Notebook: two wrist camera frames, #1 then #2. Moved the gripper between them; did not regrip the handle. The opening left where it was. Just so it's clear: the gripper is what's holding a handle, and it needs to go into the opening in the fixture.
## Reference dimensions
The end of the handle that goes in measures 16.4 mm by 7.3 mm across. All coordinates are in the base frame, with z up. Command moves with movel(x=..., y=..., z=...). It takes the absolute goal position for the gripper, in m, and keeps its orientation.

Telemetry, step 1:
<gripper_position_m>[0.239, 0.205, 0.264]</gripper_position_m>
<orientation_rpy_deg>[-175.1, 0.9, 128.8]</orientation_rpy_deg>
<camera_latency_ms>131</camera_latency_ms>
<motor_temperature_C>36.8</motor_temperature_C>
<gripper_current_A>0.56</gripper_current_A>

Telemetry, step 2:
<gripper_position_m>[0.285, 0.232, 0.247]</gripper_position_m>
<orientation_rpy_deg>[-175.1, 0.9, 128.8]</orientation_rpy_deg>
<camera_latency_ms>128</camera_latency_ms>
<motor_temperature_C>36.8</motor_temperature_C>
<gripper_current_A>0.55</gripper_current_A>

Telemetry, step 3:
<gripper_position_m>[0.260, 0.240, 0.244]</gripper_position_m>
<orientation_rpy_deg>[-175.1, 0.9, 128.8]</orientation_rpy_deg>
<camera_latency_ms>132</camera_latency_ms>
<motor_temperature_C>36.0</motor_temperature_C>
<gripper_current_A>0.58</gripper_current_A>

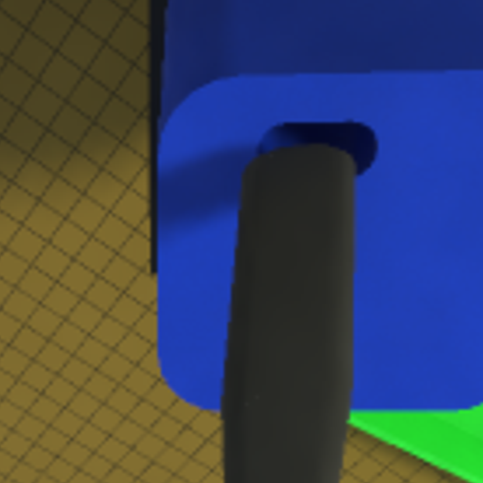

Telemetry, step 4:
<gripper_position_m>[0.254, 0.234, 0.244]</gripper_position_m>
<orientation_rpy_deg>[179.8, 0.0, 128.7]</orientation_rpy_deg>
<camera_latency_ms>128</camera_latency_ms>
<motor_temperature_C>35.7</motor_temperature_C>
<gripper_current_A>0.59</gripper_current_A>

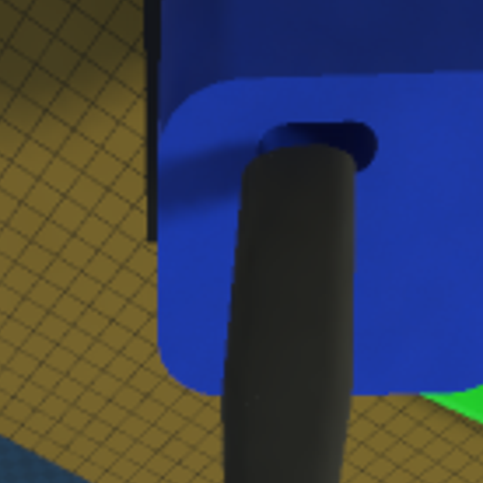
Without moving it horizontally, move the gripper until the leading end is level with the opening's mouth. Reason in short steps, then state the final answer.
Now at [0.254, 0.234, 0.244]
Move by [0.000, 0.000, -0.002]
x: 0.254 + 0.000 = 0.254
y: 0.234 + 0.000 = 0.234
z: 0.244 - 0.002 = 0.242
Final answer: movel(x=0.254, y=0.234, z=0.242)
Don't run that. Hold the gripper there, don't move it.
movel(x=0.254, y=0.234, z=0.244)
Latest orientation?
[179.8, 0.0, 128.7]
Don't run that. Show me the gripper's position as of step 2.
[0.285, 0.232, 0.247]
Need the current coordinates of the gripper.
[0.254, 0.234, 0.244]
